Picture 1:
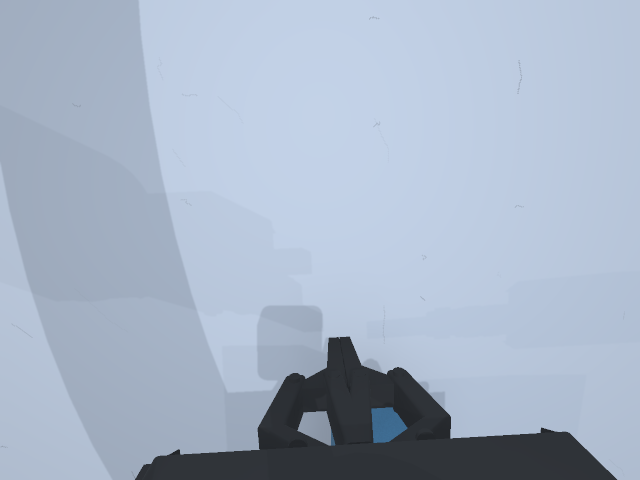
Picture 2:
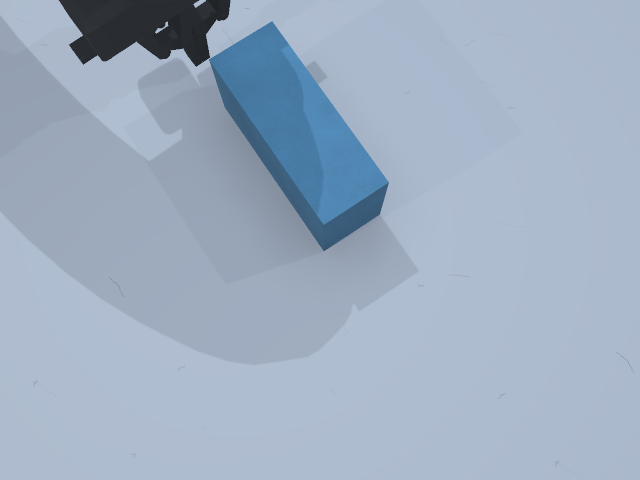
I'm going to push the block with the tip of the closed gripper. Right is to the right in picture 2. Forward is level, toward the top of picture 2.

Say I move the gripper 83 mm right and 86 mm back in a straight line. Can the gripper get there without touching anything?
No.
